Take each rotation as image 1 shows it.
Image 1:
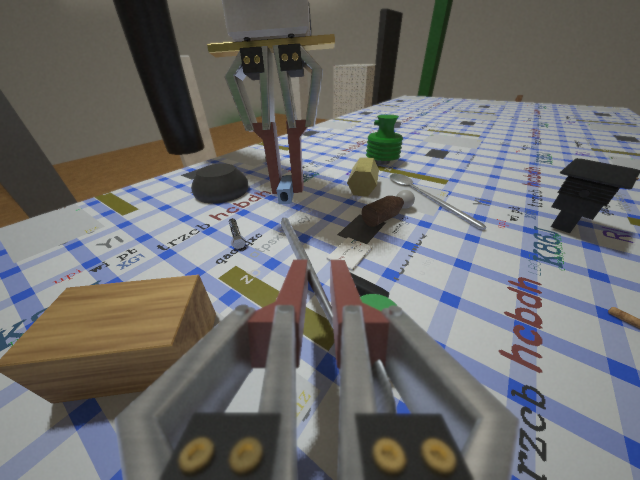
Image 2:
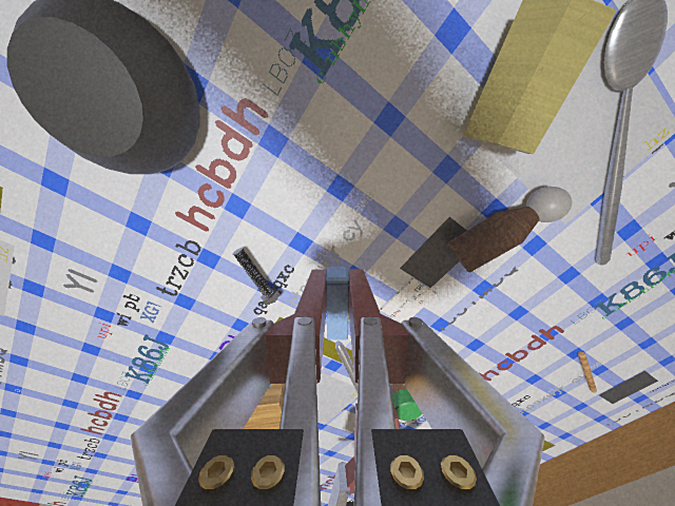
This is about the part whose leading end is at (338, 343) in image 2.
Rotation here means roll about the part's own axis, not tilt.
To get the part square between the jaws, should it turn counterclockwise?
Yes
